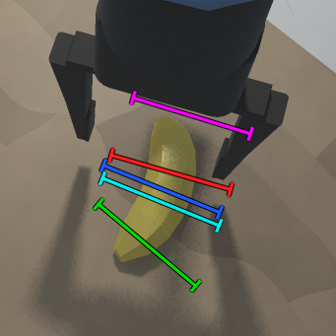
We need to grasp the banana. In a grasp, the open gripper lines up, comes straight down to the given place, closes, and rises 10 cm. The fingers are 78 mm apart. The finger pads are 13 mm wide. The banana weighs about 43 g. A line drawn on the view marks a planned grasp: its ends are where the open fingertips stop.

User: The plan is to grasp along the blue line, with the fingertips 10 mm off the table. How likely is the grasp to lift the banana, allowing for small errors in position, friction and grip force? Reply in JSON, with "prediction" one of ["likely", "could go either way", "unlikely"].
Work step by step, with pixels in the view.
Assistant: Open fingertips: [103, 165] and [219, 212]
Way in: clear.
The fingers overlap it by 16 mm from their tips.
Width at the pads: 30 mm
Once gripped, the pads press on it about 5° from head-on.
Weight: about 43 g
Center of mass: [162, 187], 3 mm horizontally from the middle of where it's gripped
The pads can hold that.
Answer: {"prediction": "likely"}
